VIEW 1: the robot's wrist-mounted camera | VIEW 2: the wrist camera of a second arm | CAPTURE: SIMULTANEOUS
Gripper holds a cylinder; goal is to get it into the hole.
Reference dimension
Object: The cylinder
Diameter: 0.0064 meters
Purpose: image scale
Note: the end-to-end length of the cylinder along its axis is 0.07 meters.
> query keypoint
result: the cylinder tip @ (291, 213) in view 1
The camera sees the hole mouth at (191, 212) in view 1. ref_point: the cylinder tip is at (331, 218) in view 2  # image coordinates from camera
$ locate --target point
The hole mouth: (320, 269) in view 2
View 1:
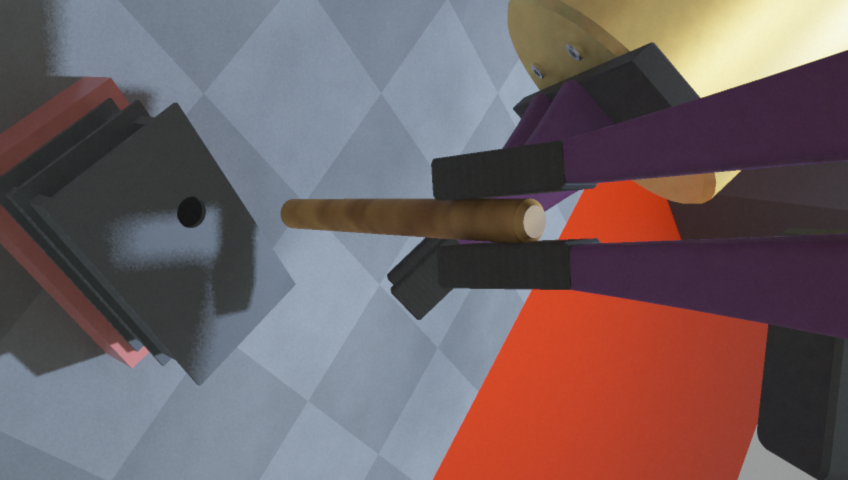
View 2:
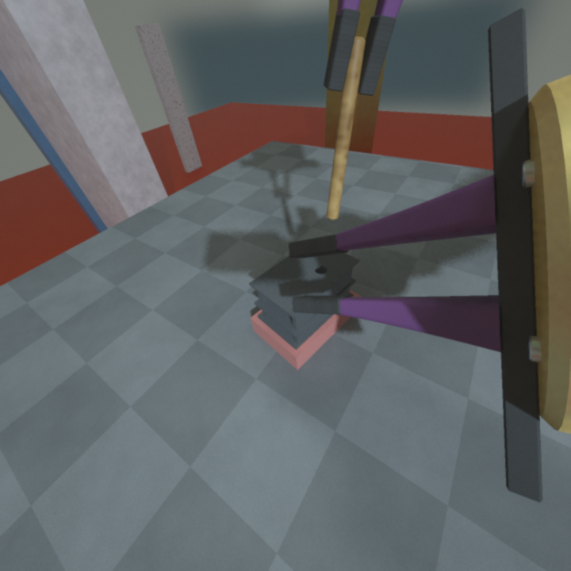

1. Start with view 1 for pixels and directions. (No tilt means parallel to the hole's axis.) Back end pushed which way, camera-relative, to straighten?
Away from the camera.
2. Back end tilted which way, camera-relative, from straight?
Toward the camera.
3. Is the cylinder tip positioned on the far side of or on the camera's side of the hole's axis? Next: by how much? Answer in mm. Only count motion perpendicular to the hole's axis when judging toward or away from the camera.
0.3 mm to the far side
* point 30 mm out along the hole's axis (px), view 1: (264, 231)
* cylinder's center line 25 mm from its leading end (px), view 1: (355, 215)
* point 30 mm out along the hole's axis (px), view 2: (322, 229)
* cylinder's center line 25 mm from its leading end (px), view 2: (339, 167)
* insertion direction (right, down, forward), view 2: [0.08, 0.70, 0.71]
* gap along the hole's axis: 37.4 mm
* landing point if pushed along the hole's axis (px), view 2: (328, 270)
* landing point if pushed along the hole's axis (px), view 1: (197, 192)
